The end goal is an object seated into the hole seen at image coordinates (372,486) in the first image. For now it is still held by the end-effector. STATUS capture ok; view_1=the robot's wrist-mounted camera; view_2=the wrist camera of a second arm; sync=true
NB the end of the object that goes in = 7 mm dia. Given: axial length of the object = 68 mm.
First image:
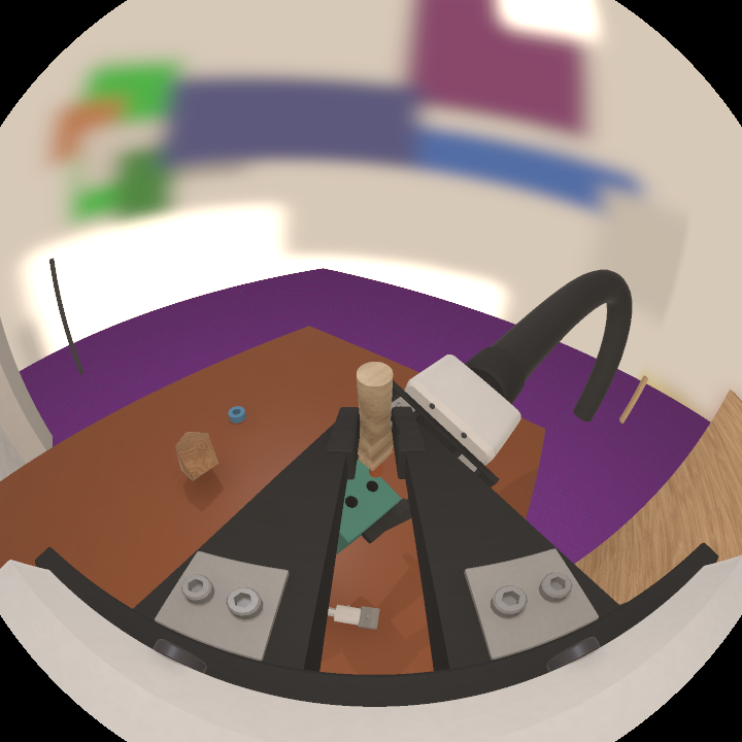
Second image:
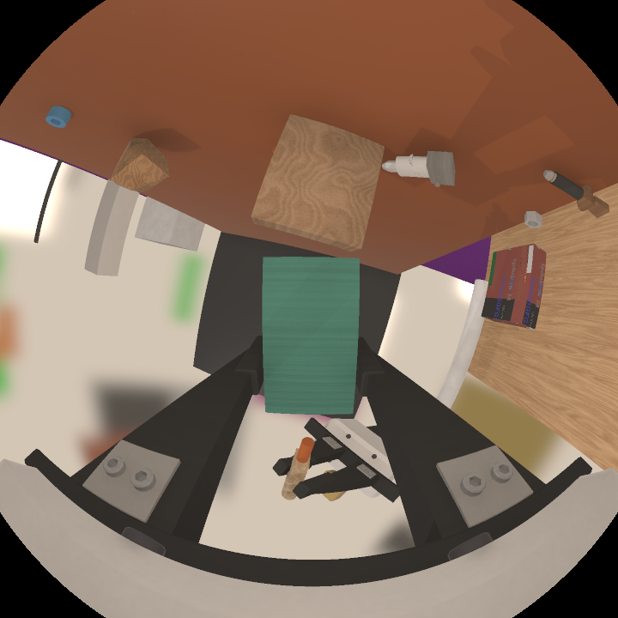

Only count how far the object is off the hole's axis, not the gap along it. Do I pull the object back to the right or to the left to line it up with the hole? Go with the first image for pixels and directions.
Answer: right
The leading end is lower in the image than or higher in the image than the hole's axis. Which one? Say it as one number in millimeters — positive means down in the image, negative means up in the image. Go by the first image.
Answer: 5
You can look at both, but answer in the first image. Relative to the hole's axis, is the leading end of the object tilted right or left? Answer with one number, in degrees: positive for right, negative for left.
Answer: 18
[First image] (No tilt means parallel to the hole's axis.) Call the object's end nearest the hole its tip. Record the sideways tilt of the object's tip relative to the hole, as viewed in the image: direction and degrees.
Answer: Right, 18°
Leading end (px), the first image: [375, 471]
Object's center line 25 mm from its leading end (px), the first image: [375, 446]
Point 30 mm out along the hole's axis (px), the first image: [389, 462]
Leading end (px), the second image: [308, 441]
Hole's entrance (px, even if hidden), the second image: [310, 405]
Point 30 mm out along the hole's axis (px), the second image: [309, 454]
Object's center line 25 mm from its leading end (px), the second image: [299, 465]
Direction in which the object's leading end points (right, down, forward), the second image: [0.20, -0.93, -0.31]
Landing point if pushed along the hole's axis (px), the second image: [308, 397]
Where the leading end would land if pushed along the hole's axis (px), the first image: [361, 492]
